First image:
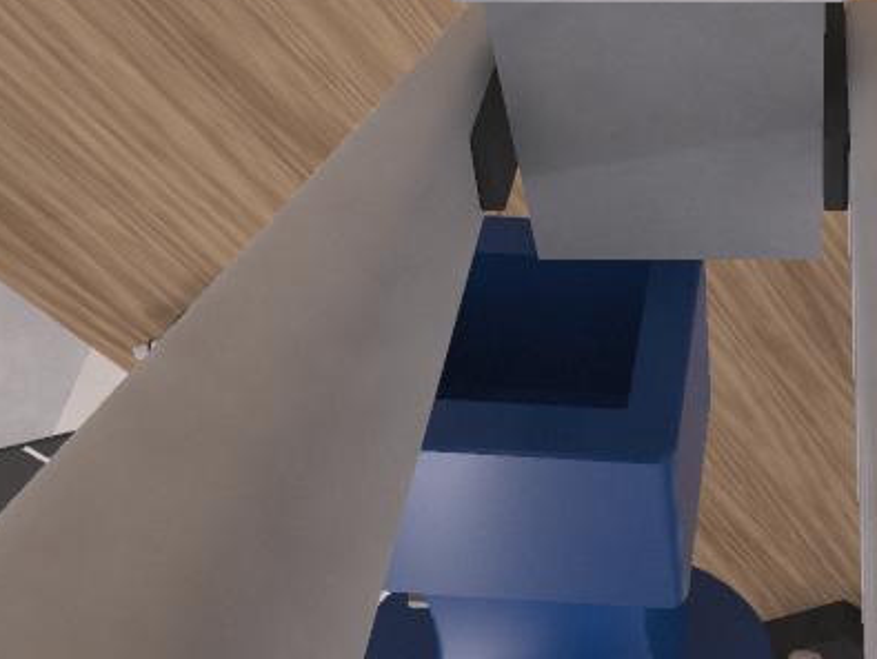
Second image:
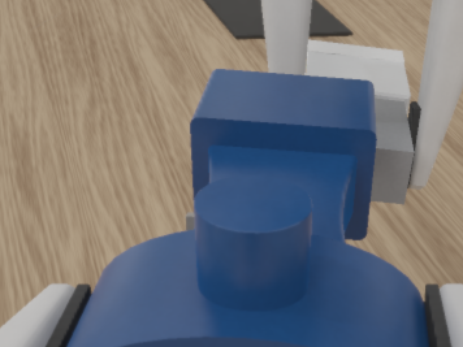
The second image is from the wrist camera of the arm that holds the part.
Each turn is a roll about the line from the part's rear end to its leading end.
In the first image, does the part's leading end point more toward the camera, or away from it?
toward
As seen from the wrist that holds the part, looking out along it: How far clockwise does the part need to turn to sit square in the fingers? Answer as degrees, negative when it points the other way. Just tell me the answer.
-4
